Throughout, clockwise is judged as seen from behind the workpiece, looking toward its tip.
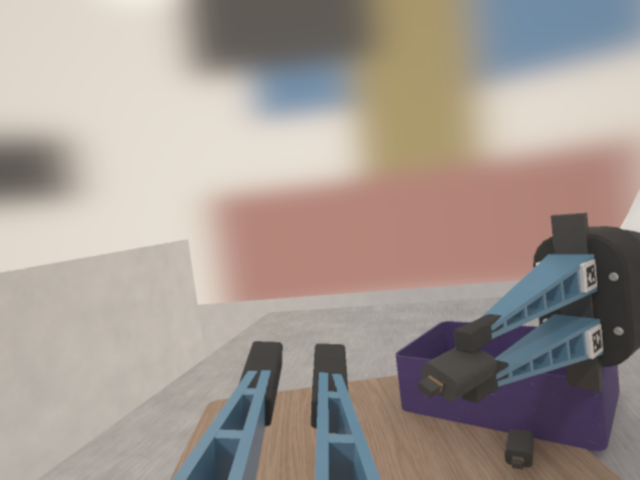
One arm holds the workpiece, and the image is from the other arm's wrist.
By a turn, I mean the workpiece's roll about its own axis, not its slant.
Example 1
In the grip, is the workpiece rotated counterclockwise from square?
Yes
